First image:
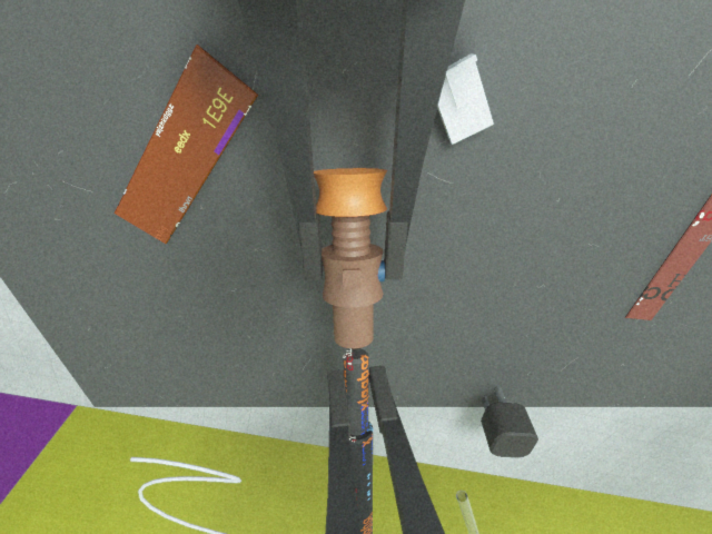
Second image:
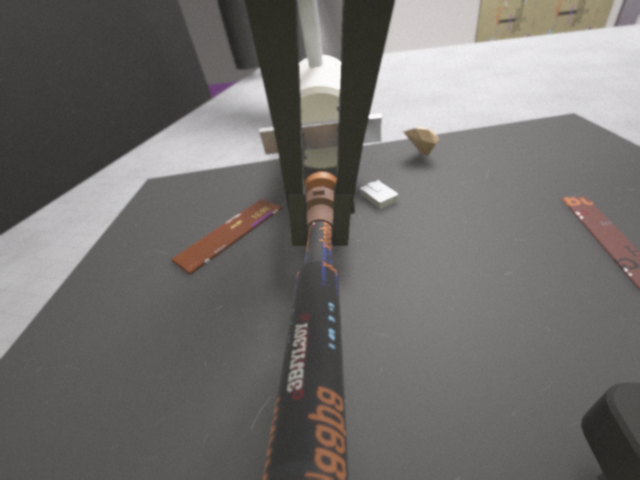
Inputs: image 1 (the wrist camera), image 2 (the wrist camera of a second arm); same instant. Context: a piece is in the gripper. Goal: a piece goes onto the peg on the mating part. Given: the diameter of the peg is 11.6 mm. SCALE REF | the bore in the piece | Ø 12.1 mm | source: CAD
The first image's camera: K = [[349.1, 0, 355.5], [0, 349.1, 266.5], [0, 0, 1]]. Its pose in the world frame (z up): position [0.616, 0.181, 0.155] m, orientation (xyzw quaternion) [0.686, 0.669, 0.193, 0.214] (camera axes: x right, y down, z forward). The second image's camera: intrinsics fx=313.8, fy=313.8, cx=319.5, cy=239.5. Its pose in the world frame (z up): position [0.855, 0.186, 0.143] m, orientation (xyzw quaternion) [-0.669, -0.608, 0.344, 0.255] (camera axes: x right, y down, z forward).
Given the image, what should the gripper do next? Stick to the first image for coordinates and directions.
Shift the piece 1 mm right and 4 mm to the near side. Then slide it straight on.
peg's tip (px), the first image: [355, 353]
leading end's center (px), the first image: [353, 338]
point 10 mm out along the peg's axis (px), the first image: [355, 333]
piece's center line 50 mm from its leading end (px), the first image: [351, 229]
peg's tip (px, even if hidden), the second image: [320, 230]
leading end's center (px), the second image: [320, 234]
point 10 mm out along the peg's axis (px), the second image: [321, 223]
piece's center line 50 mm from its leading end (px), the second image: [321, 202]
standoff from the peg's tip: 5 mm
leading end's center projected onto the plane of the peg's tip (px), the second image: [319, 239]
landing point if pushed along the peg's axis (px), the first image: [354, 347]
